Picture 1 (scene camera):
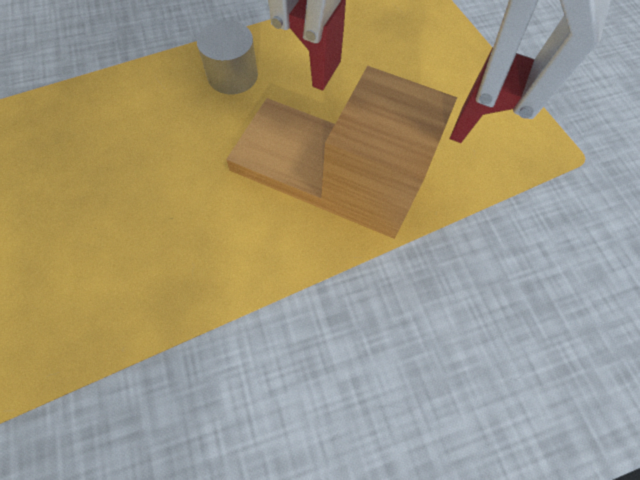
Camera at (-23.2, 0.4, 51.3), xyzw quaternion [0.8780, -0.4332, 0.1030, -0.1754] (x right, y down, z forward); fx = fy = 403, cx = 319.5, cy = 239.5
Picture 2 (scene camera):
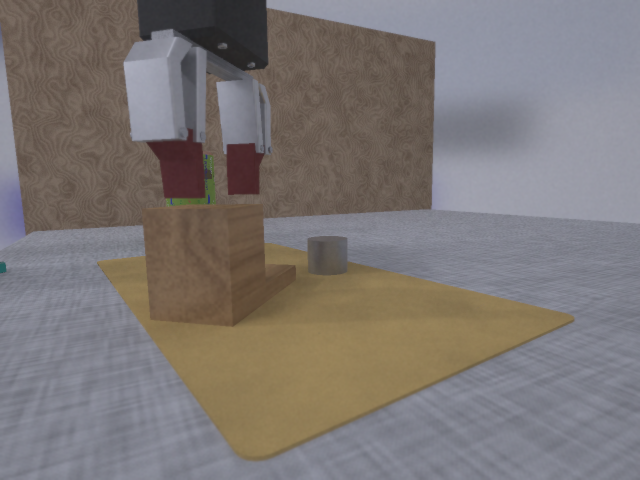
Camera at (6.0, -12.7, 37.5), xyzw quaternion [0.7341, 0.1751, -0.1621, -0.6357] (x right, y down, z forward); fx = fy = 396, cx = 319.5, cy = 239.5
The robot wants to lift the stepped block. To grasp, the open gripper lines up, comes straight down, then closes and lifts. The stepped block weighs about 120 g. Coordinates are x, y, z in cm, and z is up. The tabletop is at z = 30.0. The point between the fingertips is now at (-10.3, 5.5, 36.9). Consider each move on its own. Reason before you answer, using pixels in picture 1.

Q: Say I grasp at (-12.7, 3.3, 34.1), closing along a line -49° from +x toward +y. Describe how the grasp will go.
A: Open fingertips: (331, 191) and (453, 186)
Their height above the table: 4.1 cm
Way in: clear.
The fingers overlap it by 2.2 cm from their tips.
They meet a corner or a slope.
That's too steep for friction to hold.
Answer: It slips out as the fingers close.

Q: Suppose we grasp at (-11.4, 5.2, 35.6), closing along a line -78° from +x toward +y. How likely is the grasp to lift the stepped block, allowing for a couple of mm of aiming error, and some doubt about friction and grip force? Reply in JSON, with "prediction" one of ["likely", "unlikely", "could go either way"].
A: Open fingertips: (323, 112) and (441, 158)
Their height above the table: 5.6 cm
Way in: clear.
The fingers overlap it by 0.8 cm from their tips.
Width at the pads: 4.6 cm
Once gripped, the pads press on it head-on.
Weight: about 120 g
Center of mass: (362, 157), 1.2 cm horizontally from the middle of where it's gripped
The pads can hold that.
Answer: {"prediction": "likely"}

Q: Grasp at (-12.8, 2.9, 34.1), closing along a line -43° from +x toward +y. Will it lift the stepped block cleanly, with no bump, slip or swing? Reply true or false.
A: Open fingertips: (336, 203) and (456, 187)
Their height above the table: 4.1 cm
Way in: clear.
The fingers overlap it by 2.2 cm from their tips.
They meet a corner or a slope.
That's too steep for friction to hold.
Answer: false

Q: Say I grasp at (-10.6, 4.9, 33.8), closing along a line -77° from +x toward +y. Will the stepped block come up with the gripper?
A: Open fingertips: (334, 129) and (443, 171)
Their height above the table: 3.8 cm
Way in: clear.
The fingers overlap it by 2.6 cm from their tips.
Width at the pads: 4.6 cm
Once gripped, the pads press on it head-on.
Weight: about 120 g
Center of mass: (362, 157), 1.3 cm horizontally from the middle of where it's gripped
The pads can hold that.
Answer: Yes

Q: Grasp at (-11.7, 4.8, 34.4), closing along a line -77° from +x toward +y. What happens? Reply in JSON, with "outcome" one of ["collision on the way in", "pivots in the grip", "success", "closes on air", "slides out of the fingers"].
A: Open fingertips: (323, 136) and (436, 180)
Their height above the table: 4.4 cm
Way in: clear.
The fingers overlap it by 2.0 cm from their tips.
Width at the pads: 4.6 cm
Once gripped, the pads press on it head-on.
Weight: about 120 g
Center of mass: (362, 157), 1.5 cm horizontally from the middle of where it's gripped
The pads can hold that.
Answer: {"outcome": "success"}

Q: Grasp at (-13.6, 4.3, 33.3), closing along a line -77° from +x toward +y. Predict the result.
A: Open fingertips: (309, 177) and (420, 222)
Their height above the table: 3.3 cm
Way in: clear.
The fingers overlap it by 3.0 cm from their tips.
Width at the pads: 4.6 cm
Once gripped, the pads press on it head-on.
Weight: about 120 g
Center of mass: (362, 157), 2.7 cm horizontally from the middle of where it's gripped
The pads can hold that.
Answer: It's held firmly, and lifts cleanly.

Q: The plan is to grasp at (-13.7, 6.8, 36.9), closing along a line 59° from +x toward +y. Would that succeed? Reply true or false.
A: Open fingertips: (301, 80) and (355, 186)
Their height above the table: 6.9 cm
Way in: clear.
Between the pads: nothing. They close 0.6 cm short of it.
Answer: false

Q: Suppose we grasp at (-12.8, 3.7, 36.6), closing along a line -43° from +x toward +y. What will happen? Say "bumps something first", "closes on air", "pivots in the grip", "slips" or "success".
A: Open fingertips: (325, 167) and (460, 150)
Their height above the table: 6.6 cm
Way in: clear.
Between the pads: nothing. They close 0.2 cm short of it.
Answer: closes on air
